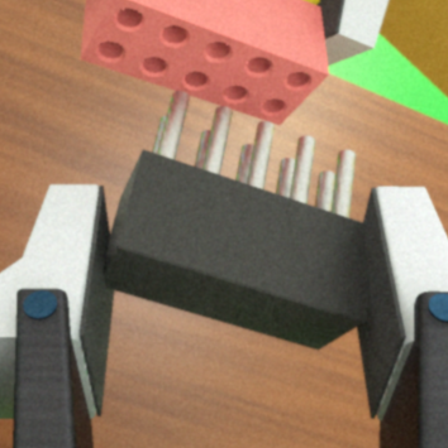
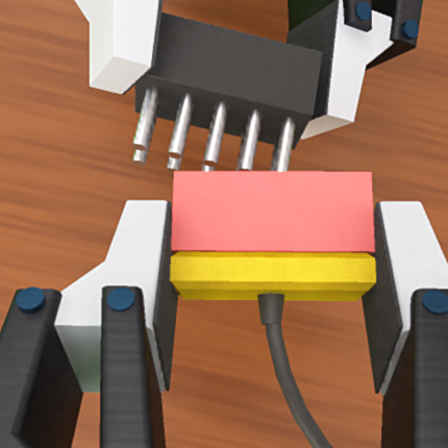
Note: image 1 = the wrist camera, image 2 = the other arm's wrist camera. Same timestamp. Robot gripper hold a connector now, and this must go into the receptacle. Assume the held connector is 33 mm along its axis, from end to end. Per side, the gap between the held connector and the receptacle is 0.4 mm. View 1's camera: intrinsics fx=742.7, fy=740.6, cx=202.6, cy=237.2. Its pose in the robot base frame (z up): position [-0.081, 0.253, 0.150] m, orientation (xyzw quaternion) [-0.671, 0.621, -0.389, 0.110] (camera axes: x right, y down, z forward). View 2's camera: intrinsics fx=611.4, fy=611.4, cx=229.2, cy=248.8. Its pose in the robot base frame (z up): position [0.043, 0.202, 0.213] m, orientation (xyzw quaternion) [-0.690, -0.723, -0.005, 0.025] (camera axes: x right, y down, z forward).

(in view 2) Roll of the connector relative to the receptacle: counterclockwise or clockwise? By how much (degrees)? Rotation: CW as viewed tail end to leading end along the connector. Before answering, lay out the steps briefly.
Across its leading end, its midline runs from (132, 154) to (281, 188)
Matched to the receptacle, that would run from (133, 160) to (283, 182)
So it's rolled about 9° counterclockwise
Answer: counterclockwise, 9°

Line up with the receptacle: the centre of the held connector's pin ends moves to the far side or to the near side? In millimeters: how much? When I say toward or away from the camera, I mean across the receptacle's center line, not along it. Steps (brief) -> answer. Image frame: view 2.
View 2: leading end at (207, 171), receptacle at (270, 184)
View 1: leading end at (257, 137), receptacle at (206, 67)
Let g be the gap along the axis, d the offset away from view 2's camera, and s the offset to the right in view 2
s ≈ -13.9 mm
In view 2 it looks 3.2 mm out along the axis: 0.94 g - 0.34 d - 0.02 s = 3.2
In view 1 it looks 12.8 mm out along the axis: 0.74 g + 0.6 d - 0.31 s = 12.8
Solving: g = 5.7 mm, d = 7.1 mm
Answer: near side, 7.1 mm

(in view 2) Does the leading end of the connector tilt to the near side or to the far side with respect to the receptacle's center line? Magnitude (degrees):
near side, 7°

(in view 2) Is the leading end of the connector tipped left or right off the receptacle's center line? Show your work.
Leading end at (207, 171)
30 mm back along its center line: (230, 63)
If it were straight, that would be at (210, 53)
The difference has a component of 19.6 px right
At about 4.12 px/mm, that's 19.6 / 4.12 = 4.8 mm
Its tail end leans asin(4.8 / 30) = 9° that way, so its leading end points left
Answer: left

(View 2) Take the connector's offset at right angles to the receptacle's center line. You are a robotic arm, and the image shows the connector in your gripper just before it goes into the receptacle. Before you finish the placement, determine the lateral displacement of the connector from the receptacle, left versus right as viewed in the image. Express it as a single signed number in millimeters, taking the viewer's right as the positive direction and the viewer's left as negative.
-13.9 mm

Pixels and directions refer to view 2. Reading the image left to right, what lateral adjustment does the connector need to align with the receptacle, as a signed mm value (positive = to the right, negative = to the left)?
+13.9 mm

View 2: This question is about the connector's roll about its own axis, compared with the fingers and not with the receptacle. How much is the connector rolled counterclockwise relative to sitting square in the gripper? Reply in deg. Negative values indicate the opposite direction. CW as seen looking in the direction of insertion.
-18

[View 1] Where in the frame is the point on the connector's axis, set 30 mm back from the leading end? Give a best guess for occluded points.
(230, 285)

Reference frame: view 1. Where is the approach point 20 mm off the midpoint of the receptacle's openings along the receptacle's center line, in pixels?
(208, 162)

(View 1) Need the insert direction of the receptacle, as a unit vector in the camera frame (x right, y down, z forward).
[-0.01, -0.87, 0.49]

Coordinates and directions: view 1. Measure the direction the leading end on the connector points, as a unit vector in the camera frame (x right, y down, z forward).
[0.18, -0.87, 0.46]

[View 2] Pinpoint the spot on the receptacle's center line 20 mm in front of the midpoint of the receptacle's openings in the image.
(270, 99)

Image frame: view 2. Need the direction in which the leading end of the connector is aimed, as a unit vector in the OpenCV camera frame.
[-0.17, 0.92, -0.34]

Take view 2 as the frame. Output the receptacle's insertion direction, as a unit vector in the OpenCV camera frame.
[-0.01, 0.97, -0.24]

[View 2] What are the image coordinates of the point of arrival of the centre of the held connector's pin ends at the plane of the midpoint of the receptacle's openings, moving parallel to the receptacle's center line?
(207, 195)

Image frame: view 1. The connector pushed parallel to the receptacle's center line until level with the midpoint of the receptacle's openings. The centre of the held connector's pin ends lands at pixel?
(256, 113)
